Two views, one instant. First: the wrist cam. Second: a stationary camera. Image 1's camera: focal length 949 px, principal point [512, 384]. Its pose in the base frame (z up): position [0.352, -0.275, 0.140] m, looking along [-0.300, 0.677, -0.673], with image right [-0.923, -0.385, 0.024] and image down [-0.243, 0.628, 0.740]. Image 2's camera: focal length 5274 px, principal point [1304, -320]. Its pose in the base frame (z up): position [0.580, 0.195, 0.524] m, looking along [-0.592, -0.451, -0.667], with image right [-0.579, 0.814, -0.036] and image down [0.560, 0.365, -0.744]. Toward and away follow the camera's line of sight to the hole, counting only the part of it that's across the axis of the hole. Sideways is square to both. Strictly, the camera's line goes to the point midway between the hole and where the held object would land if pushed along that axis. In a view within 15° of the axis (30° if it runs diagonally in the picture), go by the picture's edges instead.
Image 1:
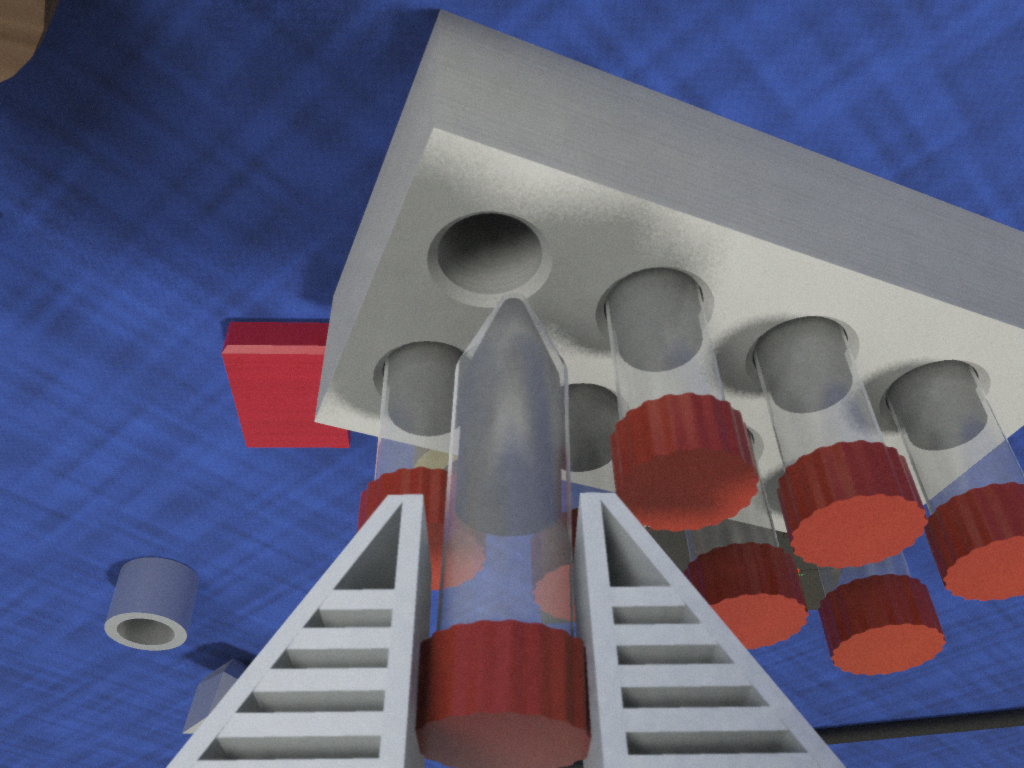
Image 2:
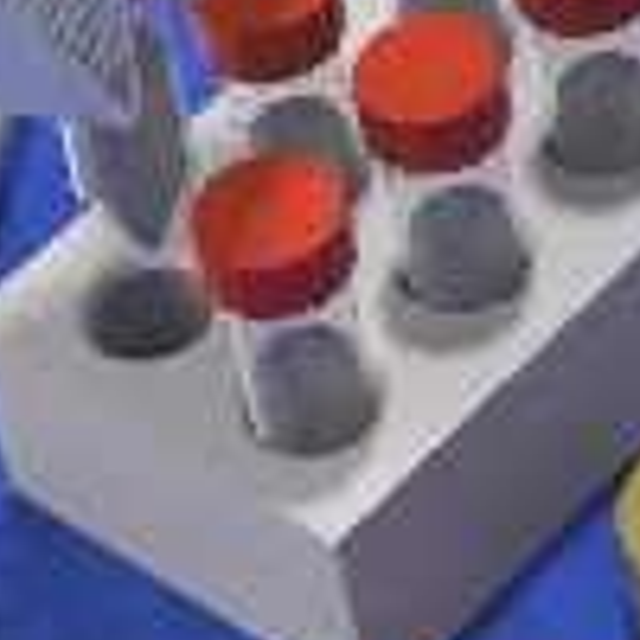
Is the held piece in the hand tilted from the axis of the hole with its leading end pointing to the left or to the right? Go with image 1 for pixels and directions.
Right

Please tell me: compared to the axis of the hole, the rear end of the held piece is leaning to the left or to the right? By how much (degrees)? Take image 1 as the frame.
2.5° left

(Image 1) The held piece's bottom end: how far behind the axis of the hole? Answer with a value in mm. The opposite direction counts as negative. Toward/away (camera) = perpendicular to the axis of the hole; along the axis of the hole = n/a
0

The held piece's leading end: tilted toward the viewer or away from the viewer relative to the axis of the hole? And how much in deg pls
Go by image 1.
3.4° toward

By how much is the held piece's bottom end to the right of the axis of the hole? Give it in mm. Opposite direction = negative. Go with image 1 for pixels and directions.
+3

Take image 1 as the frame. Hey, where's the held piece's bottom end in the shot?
[513, 301]

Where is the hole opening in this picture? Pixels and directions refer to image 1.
[489, 261]

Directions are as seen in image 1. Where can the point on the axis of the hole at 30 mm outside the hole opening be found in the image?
[491, 416]

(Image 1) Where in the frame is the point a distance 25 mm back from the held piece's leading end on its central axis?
[509, 445]

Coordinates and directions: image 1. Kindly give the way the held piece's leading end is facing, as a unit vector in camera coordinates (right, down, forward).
[0.02, -0.78, 0.63]

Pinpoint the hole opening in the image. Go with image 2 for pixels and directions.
[152, 306]

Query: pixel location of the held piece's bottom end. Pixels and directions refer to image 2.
[151, 241]

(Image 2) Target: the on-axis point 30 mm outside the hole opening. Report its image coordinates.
[107, 141]

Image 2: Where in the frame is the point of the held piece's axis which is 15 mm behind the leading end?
[134, 164]

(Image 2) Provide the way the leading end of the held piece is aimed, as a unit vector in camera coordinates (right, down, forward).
[-0.01, 0.71, 0.71]

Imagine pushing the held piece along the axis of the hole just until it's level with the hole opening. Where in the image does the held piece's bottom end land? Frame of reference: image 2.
[164, 286]

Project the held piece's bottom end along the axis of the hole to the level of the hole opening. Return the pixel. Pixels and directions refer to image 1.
[512, 262]
